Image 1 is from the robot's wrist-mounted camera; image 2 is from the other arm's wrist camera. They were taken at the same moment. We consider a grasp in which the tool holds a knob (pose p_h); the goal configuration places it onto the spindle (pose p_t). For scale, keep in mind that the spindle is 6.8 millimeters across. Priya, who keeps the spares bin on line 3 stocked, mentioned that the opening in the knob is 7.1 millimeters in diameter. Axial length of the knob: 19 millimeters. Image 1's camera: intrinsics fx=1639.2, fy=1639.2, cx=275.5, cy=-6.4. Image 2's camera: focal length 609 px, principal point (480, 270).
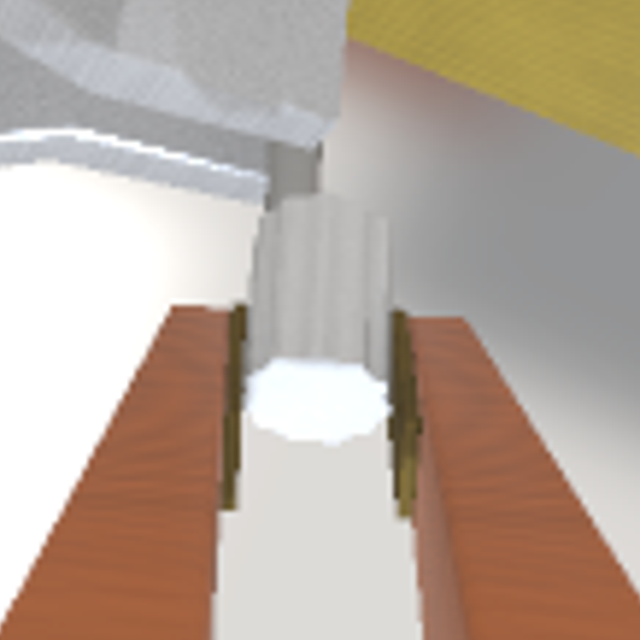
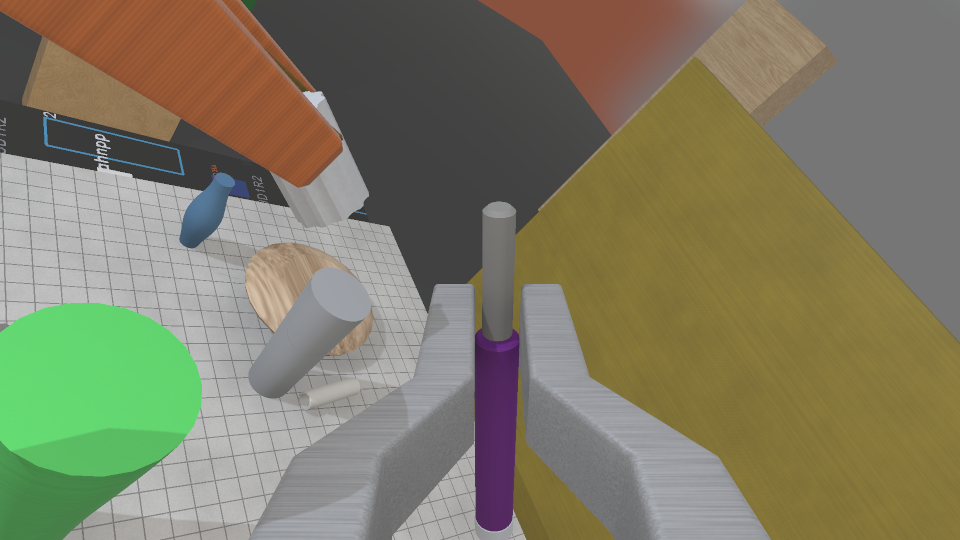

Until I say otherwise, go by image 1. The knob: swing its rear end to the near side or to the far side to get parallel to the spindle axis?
far side
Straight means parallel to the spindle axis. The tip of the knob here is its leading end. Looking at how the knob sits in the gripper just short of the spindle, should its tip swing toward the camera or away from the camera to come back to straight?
Its tip should swing 18° toward the camera.
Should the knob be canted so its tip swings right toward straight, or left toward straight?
Left
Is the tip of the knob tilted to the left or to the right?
The tip is tilted to the right.
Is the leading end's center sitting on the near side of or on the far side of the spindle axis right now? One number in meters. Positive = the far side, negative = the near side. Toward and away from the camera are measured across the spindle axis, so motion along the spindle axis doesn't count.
-0.0320
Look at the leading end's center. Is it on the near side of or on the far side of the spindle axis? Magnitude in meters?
0.0320 m to the near side
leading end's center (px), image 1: (323, 238)
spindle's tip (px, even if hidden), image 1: (289, 308)
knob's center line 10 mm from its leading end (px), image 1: (319, 318)
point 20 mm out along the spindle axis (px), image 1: (284, 477)
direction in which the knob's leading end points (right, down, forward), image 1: [0.06, -0.67, 0.74]
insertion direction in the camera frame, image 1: [0.03, -0.86, 0.51]
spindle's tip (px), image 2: (499, 206)
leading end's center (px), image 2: (333, 205)
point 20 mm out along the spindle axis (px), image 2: (501, 106)
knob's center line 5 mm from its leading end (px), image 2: (322, 182)
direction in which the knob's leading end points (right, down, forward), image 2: [0.27, 0.76, 0.59]
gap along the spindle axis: 0.0038 m
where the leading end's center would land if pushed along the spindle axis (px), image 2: (335, 223)
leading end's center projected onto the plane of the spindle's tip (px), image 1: (324, 203)
